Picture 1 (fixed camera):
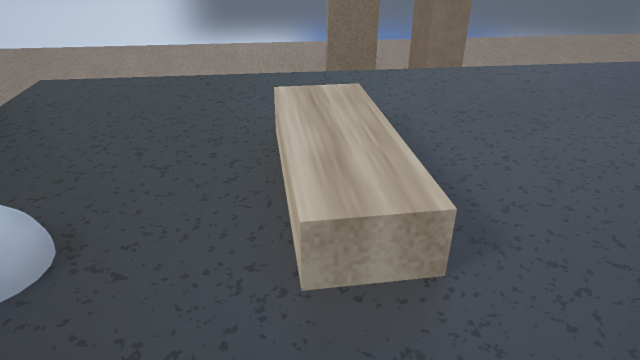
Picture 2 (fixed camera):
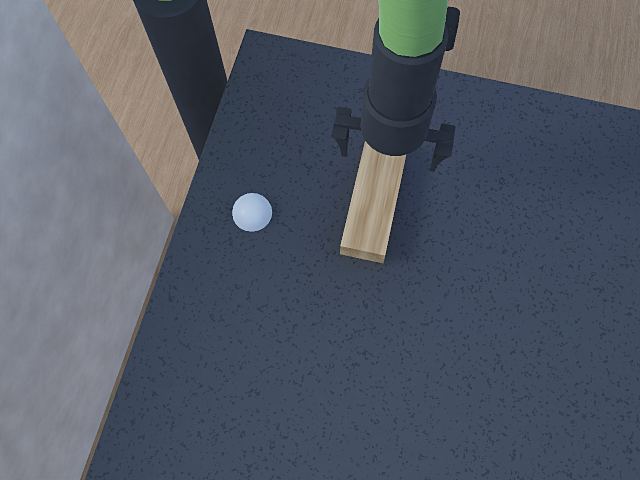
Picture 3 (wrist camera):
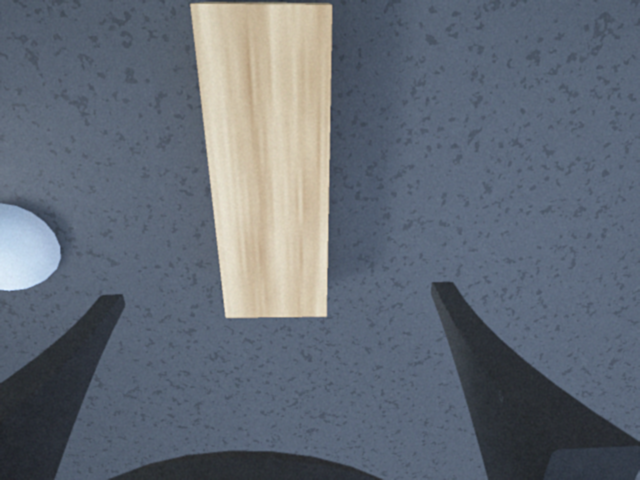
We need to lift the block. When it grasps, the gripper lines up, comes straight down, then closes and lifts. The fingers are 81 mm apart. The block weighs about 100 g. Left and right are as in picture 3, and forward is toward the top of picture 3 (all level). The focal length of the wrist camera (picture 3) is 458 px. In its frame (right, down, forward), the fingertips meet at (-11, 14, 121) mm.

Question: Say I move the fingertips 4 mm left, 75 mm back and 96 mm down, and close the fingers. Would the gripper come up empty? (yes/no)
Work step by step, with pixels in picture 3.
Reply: Open fingertips: (208, 308) and (362, 302)
Their height above the table: 8 mm
Way in: clear.
Between the pads: nothing. They close 4 mm to the side of it.
Answer: yes

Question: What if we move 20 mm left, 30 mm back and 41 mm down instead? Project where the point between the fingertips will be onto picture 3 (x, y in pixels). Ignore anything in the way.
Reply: (233, 296)

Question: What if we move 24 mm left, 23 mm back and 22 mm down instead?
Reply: (210, 314)

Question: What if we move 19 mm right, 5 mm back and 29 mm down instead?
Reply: (341, 253)

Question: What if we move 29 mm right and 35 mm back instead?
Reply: (380, 387)

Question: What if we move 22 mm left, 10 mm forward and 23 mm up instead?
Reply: (166, 321)

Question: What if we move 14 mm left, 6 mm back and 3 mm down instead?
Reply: (229, 304)

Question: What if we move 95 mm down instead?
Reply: (289, 169)

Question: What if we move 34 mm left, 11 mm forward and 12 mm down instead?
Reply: (153, 236)
